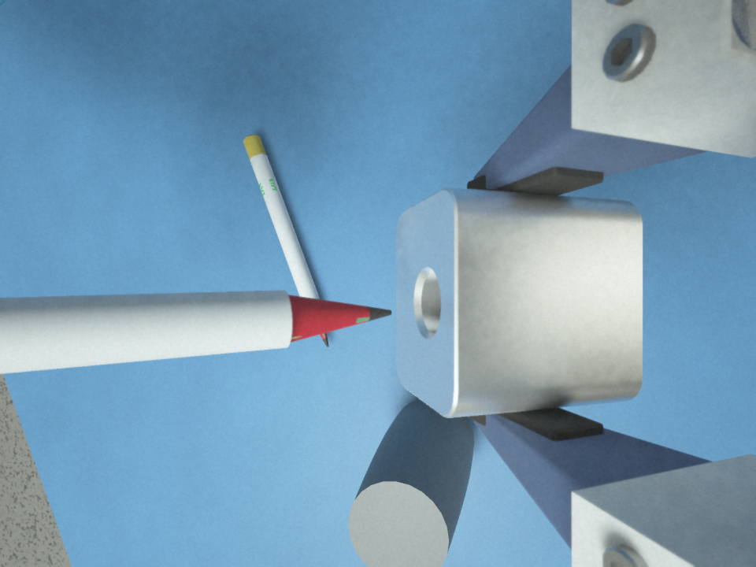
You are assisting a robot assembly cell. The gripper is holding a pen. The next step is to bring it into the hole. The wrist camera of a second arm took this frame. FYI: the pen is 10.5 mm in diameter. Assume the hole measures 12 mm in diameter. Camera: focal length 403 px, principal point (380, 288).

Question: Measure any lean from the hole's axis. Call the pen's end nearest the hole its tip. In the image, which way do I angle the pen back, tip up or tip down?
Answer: Tip down
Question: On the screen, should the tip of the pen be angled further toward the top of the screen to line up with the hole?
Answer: No
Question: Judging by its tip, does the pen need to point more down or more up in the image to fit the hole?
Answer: down
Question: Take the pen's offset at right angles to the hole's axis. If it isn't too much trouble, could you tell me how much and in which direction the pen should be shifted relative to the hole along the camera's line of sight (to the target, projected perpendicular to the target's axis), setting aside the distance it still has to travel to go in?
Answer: 4.1 mm toward the camera
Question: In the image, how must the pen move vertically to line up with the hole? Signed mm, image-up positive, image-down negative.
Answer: +1.8 mm
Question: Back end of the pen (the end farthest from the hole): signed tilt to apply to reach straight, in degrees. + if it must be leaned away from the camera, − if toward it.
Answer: 11.0°
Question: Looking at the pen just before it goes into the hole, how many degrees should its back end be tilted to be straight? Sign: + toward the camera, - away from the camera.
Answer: -11.0°
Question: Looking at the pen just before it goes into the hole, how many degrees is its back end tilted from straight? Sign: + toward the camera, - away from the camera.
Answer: +11.0°
